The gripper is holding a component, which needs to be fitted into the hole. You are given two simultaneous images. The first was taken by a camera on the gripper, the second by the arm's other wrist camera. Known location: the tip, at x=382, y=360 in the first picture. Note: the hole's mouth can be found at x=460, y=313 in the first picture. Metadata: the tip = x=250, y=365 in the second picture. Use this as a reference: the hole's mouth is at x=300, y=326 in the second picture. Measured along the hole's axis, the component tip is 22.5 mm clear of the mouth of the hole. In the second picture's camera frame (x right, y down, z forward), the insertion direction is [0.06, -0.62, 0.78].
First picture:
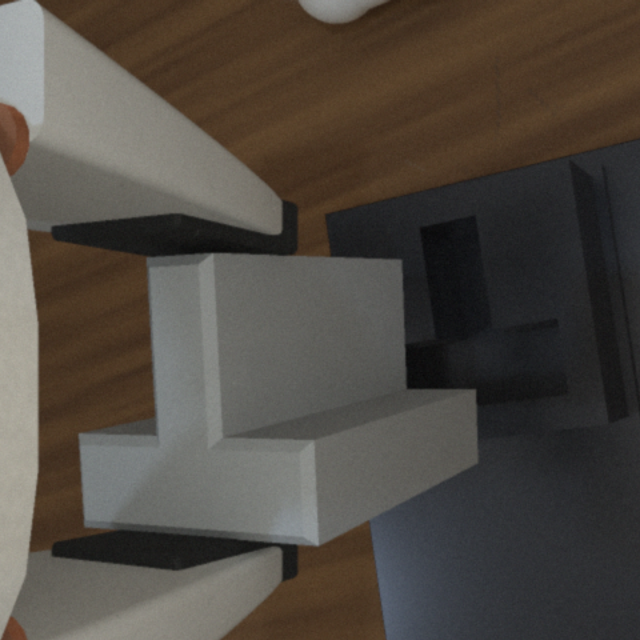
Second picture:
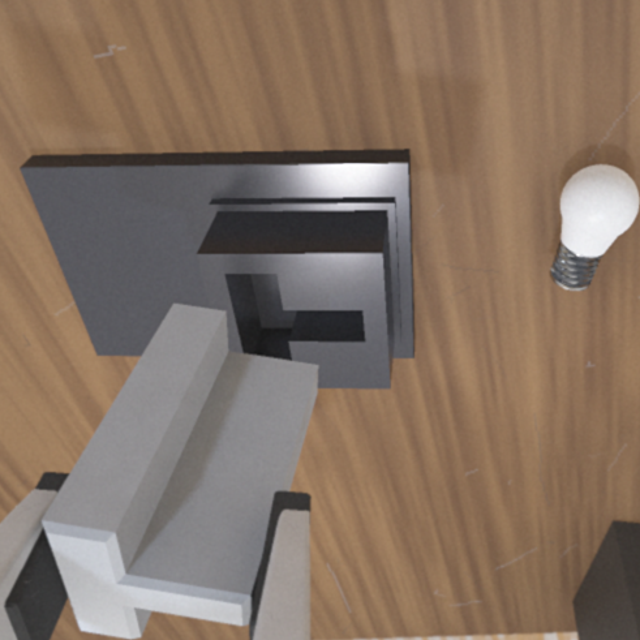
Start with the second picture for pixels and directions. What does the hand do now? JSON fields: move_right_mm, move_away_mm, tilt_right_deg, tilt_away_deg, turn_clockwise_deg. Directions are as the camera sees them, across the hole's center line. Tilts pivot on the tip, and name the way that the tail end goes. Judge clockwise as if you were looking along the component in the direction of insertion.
{"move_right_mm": 9.1, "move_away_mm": 4.3, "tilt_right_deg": 4, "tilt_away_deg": 0, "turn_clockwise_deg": -8}
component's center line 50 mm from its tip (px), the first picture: x=217, y=391
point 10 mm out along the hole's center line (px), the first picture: x=442, y=312
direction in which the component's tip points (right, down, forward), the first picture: [0.46, -0.09, 0.88]
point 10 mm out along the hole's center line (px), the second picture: x=293, y=352
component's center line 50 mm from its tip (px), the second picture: x=170, y=559
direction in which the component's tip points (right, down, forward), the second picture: [0.12, -0.60, 0.79]
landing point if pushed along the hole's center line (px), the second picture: x=269, y=304
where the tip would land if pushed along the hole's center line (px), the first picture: x=429, y=358
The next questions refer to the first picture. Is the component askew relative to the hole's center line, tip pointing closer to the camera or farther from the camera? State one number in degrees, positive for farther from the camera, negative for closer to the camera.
-1
